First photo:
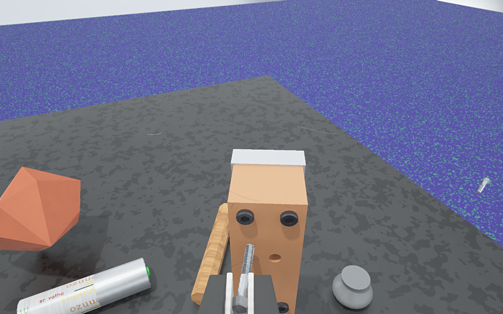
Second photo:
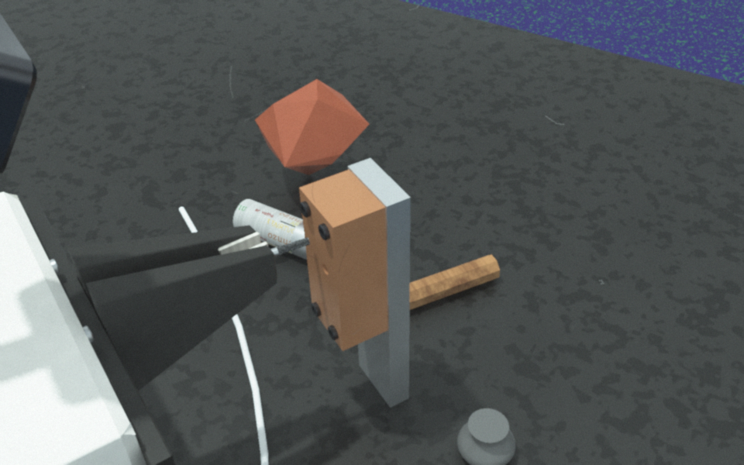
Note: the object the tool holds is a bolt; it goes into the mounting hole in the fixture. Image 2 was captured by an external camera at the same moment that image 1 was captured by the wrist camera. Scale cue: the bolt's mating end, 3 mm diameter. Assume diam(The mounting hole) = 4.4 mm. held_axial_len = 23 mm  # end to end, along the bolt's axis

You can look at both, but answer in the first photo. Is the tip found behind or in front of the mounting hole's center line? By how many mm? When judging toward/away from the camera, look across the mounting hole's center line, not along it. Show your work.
The first photo: tip at x=250, y=246, mounting hole at x=275, y=258
The second photo: tip at x=308, y=240, mounting hole at x=325, y=269
Let g be the gap along the axis, d the offset away from the first photo's camera, and s the offset to the right in the first photo
s ≈ -8.7 mm
In the first photo it looks -3.6 mm out along the axis: 0.78 g + 0.62 d + 0.03 s = -3.6
In the second photo it looks -11.4 mm across the axis (down is positive): 0.69 d + 0.72 s = -11.4
Solving: g = 1.6 mm, d = -7.4 mm
=> 7.4 mm in front
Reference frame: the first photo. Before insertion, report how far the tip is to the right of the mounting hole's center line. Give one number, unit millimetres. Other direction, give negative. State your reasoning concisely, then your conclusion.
Tip at x=250, y=246, mounting hole at x=275, y=258
Gap along the axis ≈ 1.6 mm
Pushed straight in, it lands at x=250, y=243
Its miss has a component of 25.0 px to the left
Scale that way ≈ 2.87 px/mm
Offset = 25.0 / 2.87 = 8.7 mm
=> -8.7
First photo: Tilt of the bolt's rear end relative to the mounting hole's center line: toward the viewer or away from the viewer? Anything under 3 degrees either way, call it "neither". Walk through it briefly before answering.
If it were straight, the bolt would be seen about 50° from end-on
It's seen about 50° from end-on
Its rear end leans 50 - 50 = 0°
=> neither
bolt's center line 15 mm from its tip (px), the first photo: x=243, y=285
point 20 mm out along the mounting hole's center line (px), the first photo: x=275, y=311
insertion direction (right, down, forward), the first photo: [0.05, -0.57, 0.82]
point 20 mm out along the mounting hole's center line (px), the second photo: x=273, y=290
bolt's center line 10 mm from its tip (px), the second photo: x=282, y=249
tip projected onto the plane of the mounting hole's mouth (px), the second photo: x=312, y=239
